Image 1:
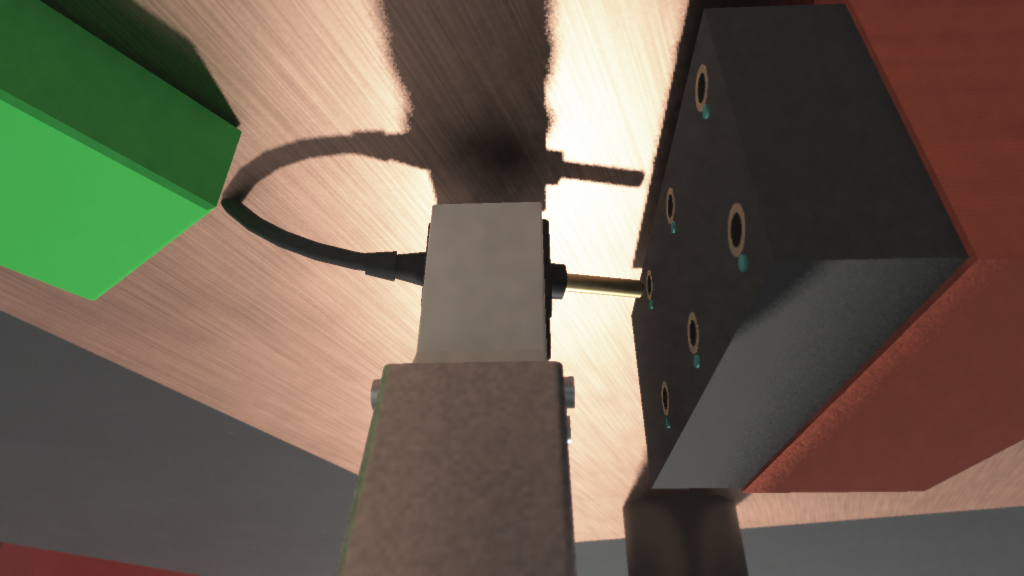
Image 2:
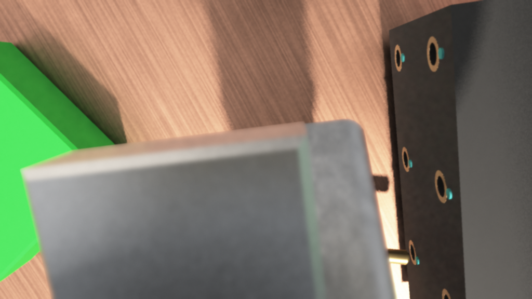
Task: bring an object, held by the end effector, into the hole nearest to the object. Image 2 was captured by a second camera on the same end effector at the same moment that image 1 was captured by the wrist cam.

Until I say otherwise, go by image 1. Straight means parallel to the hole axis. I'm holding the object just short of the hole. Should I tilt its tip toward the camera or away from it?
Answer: Toward the camera.
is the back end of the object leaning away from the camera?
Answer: no
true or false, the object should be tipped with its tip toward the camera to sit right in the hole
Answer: true
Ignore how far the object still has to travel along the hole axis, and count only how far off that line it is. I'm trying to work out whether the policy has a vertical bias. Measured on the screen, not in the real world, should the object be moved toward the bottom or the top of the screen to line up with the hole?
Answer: Top
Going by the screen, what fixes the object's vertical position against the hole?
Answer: Bring it higher
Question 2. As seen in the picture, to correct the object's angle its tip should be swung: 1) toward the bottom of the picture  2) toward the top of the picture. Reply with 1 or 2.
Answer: 2
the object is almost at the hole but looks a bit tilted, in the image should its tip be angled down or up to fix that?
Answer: its tip should be angled up.
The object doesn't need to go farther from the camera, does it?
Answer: No, it doesn't.
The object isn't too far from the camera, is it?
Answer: Yes, it is.
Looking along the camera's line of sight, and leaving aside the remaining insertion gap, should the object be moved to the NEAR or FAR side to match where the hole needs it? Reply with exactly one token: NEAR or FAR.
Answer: NEAR
